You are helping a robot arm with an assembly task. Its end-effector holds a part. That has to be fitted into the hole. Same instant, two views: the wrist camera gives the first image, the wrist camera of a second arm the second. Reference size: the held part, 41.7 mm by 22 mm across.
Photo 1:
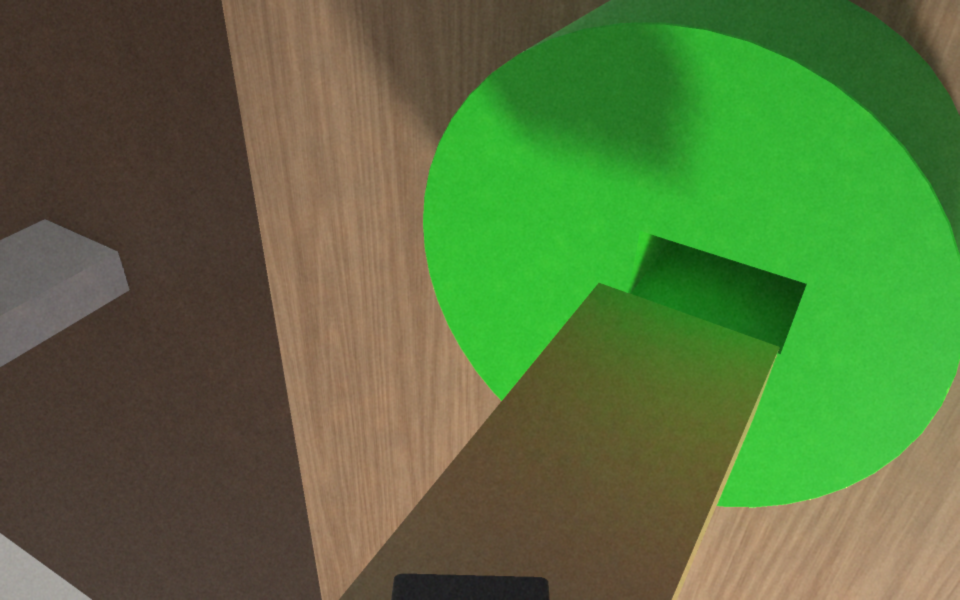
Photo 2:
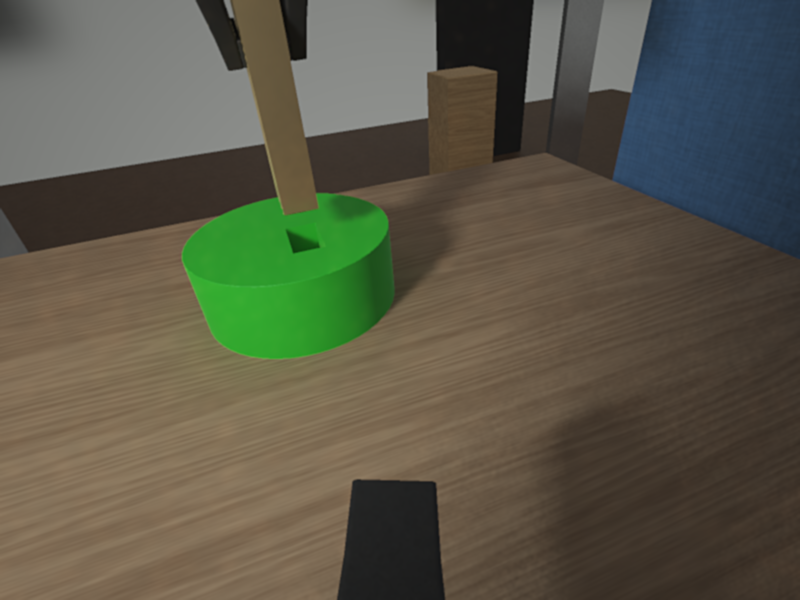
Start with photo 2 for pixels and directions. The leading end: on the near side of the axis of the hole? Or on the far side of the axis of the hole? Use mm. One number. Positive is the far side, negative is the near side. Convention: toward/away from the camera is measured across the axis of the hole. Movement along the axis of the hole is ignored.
0.1

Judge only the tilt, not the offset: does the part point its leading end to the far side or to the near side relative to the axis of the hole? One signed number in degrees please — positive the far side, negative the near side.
0
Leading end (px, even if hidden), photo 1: (676, 348)
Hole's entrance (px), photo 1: (709, 292)
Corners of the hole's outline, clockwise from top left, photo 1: (640, 230), (807, 283), (780, 354), (626, 299)
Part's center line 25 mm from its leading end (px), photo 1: (637, 414)
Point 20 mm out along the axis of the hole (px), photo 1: (685, 334)
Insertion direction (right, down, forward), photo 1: [0.51, -0.50, 0.70]
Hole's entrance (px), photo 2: (304, 237)
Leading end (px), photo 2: (297, 201)
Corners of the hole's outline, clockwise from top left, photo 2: (285, 228), (314, 222), (326, 246), (293, 253)
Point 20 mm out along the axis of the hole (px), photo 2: (299, 210)
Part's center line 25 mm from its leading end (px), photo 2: (289, 164)
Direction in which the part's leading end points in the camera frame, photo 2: [0.07, 0.82, 0.57]
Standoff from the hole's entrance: 26.3 mm
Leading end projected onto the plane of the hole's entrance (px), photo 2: (304, 237)
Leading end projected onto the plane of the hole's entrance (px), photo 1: (709, 291)

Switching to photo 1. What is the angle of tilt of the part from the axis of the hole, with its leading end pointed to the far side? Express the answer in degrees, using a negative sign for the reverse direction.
0

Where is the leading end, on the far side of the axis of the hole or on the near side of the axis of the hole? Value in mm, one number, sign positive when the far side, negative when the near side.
-0.1
